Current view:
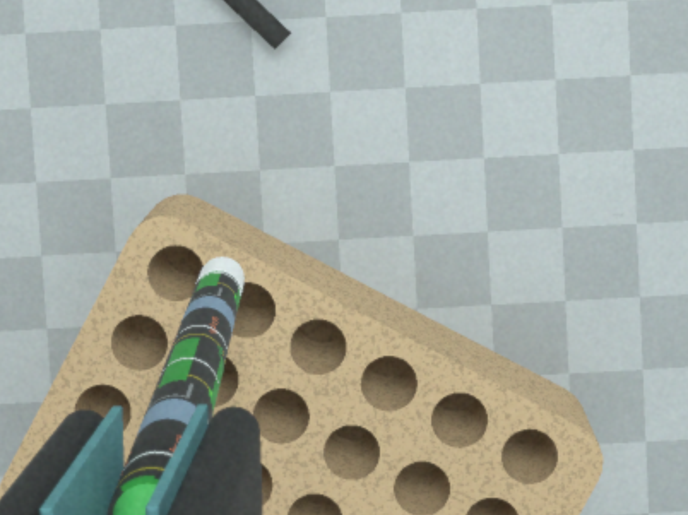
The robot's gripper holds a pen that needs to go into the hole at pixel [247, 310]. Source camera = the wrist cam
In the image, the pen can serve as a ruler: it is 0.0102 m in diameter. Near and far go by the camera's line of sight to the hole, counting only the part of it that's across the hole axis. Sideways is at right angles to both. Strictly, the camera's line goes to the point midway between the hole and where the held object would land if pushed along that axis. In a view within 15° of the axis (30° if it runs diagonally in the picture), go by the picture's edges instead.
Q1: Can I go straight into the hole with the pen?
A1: No. Swing the pen's tail end 2.2 degrees to the left and 2.6 degrees further from the camera, pivoting on its leading end. Shift the pen 0.83 cm to the right and 0.79 cm further from the camera. Then slide it straight in.
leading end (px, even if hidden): (222, 277)
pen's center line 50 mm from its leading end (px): (202, 342)
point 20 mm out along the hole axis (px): (237, 336)
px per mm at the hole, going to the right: 4.2
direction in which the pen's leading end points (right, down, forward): [-0.05, -0.04, 1.00]
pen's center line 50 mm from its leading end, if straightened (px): (188, 349)
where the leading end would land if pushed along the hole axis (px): (227, 266)
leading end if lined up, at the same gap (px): (242, 322)
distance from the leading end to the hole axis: 1.14 cm
